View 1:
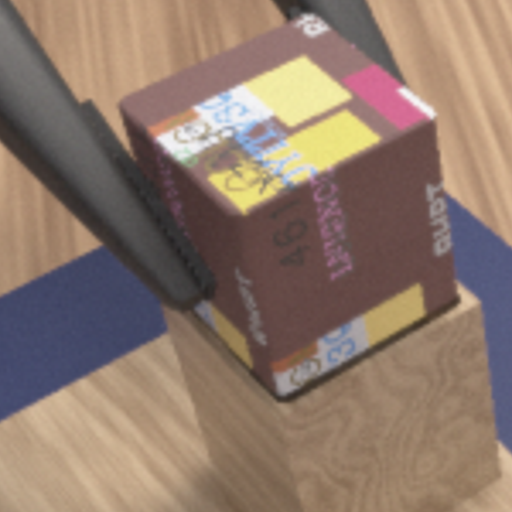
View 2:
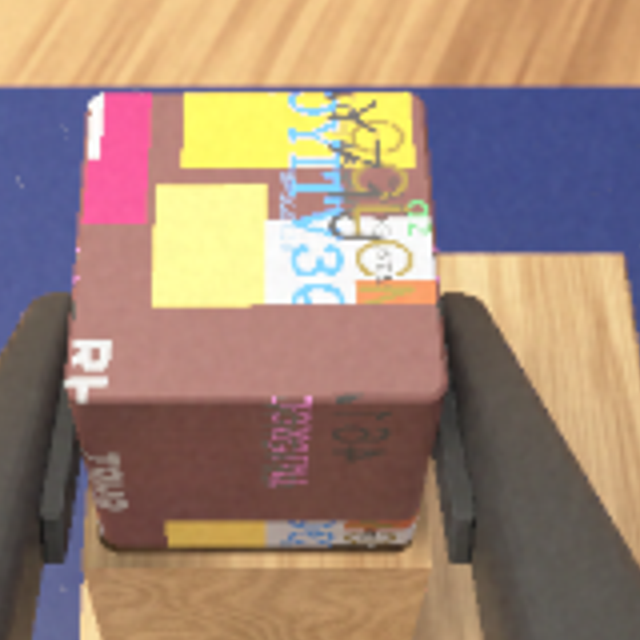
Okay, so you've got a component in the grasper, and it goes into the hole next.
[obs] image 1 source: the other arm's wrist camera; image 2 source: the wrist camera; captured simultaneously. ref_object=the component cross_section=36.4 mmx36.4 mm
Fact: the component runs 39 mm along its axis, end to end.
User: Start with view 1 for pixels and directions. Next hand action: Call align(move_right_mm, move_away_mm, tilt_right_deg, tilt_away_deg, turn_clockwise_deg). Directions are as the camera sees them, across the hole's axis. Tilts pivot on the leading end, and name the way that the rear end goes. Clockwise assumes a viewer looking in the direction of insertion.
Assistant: align(0.1, 0.1, 0, 0, 0)

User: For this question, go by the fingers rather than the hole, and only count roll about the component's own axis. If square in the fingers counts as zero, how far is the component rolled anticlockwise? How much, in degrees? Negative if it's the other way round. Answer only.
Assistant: 0
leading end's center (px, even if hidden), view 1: (314, 288)
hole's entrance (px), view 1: (316, 294)
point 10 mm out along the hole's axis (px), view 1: (307, 251)
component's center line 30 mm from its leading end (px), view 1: (285, 152)
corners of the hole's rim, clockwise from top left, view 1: (167, 287), (347, 193), (467, 301), (281, 408)
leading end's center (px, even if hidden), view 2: (257, 401)
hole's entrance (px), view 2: (256, 406)
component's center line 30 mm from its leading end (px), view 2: (256, 279)
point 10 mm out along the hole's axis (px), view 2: (256, 369)
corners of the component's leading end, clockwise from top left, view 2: (120, 275), (394, 274), (410, 542), (104, 542)
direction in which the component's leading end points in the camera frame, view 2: [0.00, 0.58, 0.81]
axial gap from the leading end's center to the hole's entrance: 1 mm
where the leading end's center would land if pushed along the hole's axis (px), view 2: (257, 406)
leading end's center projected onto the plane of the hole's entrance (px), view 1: (316, 294)

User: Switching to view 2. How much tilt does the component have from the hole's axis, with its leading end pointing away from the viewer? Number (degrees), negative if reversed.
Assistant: 0
